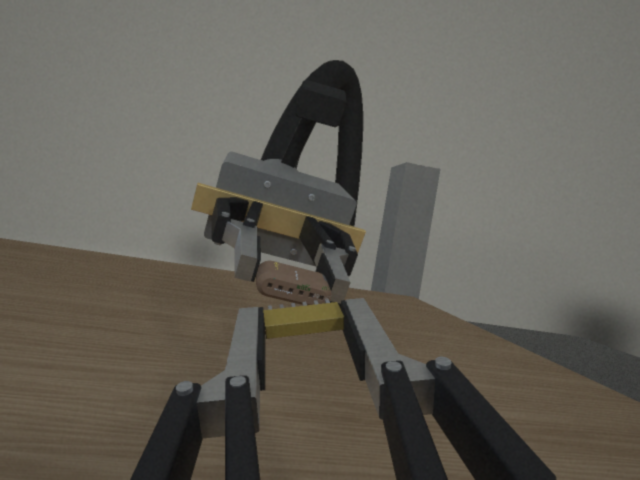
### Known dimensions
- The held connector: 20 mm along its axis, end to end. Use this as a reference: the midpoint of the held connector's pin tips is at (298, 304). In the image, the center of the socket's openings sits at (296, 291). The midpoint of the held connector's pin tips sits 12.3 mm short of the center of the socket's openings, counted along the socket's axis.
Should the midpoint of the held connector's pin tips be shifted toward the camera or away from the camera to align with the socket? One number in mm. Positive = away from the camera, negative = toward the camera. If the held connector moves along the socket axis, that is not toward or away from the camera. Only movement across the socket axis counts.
0
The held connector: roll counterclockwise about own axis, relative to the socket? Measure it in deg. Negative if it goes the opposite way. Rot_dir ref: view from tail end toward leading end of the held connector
20
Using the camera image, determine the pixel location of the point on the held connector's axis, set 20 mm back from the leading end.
(305, 328)
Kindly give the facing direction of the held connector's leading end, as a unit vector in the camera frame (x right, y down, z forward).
[-0.15, -0.32, 0.94]
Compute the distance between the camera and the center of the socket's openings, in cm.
19.5 cm
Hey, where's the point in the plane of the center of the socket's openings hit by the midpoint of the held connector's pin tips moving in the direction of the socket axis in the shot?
(296, 291)
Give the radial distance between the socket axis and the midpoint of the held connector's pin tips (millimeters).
0 mm
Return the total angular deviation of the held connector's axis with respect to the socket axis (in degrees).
2°
